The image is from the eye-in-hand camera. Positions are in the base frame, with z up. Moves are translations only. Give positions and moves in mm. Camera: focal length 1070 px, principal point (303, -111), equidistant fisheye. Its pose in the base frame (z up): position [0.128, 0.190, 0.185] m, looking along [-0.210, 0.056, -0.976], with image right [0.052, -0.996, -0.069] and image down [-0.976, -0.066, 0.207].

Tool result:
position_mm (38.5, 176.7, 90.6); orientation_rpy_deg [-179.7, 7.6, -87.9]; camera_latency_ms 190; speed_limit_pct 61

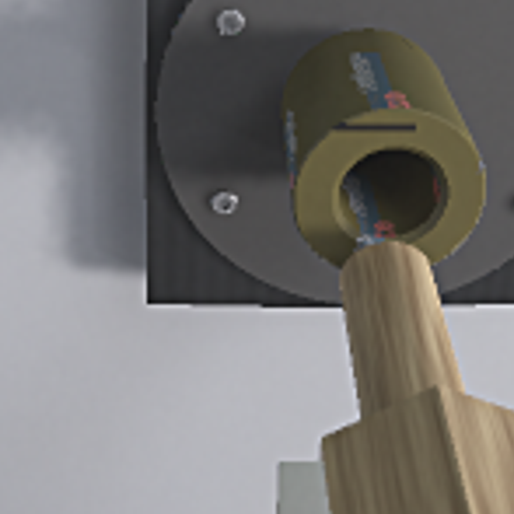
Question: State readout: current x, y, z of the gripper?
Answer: (38.5, 176.7, 90.6)
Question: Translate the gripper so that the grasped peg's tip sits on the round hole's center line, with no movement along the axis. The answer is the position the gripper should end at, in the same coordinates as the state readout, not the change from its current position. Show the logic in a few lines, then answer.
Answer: Now at (38.5, 176.7, 90.6)
Move by (12.0, -0.3, 0.0)
x: 38.5 + 12.0 = 50.5
y: 176.7 - 0.3 = 176.4
z: 90.6 + 0.0 = 90.6
=> (50.5, 176.4, 90.6)
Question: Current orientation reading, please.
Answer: [-179.7, 7.6, -87.9]
